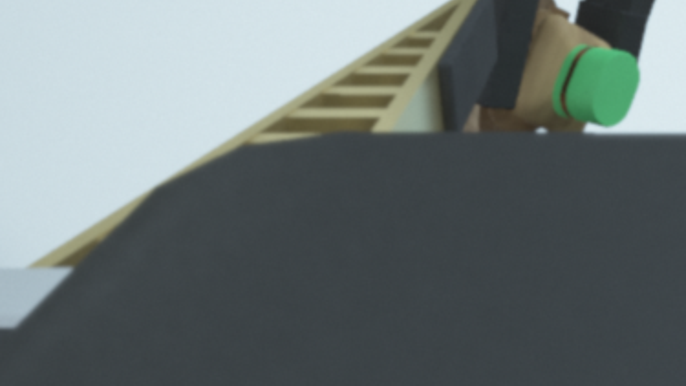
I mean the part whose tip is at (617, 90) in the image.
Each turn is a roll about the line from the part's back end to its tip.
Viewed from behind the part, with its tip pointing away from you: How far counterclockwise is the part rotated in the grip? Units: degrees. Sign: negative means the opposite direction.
17
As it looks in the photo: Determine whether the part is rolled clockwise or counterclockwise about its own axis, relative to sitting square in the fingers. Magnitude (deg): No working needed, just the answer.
Clockwise, 17 degrees
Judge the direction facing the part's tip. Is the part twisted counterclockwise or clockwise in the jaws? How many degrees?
Clockwise, 17 degrees
